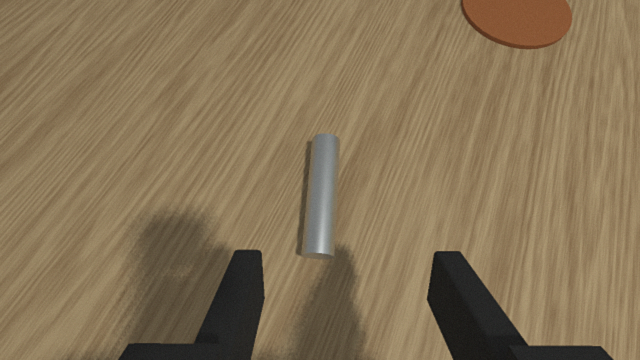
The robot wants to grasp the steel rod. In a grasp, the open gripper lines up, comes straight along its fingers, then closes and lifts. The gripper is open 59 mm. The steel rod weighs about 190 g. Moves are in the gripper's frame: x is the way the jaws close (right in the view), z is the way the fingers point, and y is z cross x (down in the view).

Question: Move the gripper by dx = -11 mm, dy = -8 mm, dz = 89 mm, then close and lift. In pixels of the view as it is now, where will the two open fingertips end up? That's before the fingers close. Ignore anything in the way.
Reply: (269, 171) and (367, 172)

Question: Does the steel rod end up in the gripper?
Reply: No.

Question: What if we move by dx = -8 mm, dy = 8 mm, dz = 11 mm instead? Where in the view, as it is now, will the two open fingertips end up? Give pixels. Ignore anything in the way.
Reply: (248, 276) and (398, 277)

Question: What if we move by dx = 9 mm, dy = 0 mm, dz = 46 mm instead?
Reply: (296, 216) and (417, 217)
